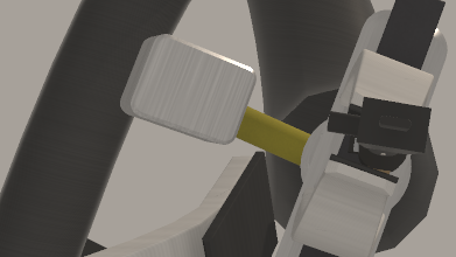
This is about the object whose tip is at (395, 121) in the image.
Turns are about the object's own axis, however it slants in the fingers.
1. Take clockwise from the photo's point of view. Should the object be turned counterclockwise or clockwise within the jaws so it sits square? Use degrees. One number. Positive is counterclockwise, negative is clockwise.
-11
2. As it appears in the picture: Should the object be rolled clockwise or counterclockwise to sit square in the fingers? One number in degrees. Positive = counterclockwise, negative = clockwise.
-11
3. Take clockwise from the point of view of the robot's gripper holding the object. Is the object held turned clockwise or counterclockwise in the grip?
clockwise
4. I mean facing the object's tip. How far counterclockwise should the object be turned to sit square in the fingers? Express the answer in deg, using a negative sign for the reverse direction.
-11
